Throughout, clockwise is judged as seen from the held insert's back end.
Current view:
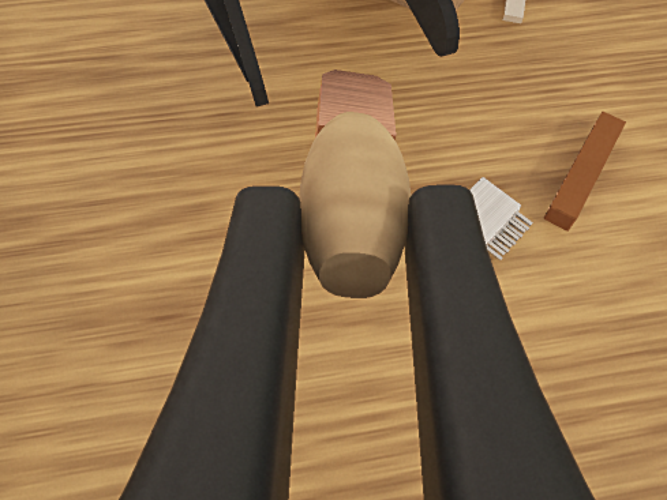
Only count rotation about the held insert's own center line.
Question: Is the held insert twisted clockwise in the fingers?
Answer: yes
